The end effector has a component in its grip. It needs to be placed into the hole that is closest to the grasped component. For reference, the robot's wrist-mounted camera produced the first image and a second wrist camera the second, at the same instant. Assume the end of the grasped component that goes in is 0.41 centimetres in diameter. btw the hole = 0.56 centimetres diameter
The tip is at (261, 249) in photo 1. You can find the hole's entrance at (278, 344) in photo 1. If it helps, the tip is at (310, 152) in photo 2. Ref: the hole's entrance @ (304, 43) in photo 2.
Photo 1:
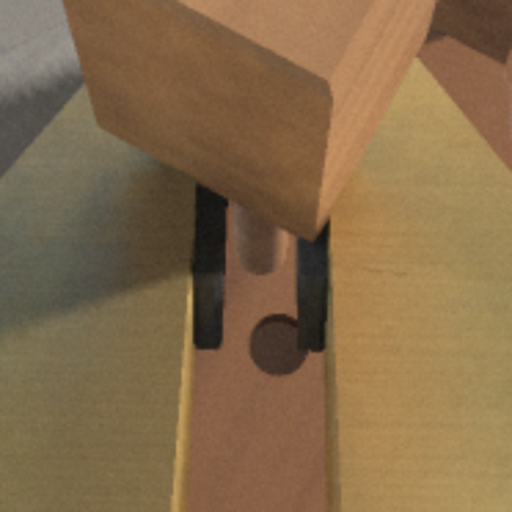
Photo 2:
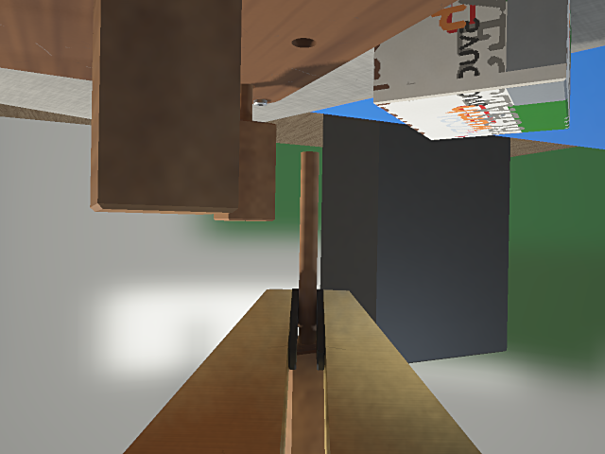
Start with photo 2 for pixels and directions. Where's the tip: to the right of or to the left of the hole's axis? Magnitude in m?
0.0018 m right
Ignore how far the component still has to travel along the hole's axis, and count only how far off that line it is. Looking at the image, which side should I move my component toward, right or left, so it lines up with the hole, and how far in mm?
Left, 1.8 mm
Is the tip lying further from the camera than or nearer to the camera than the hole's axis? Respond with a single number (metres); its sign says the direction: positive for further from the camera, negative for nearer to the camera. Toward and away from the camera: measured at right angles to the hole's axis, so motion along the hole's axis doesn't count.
0.0035
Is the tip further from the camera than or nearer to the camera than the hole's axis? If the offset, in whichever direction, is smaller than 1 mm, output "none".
Further
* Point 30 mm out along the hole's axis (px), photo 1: (283, 277)
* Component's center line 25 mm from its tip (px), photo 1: (262, 166)
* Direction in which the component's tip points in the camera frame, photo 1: [0.00, 0.44, 0.90]
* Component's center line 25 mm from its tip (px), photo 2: (308, 262)
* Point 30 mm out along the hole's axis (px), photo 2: (301, 179)
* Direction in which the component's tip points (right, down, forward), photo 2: [0.02, -1.00, 0.00]
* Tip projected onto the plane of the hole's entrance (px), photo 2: (311, 49)
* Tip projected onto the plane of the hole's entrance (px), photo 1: (260, 305)
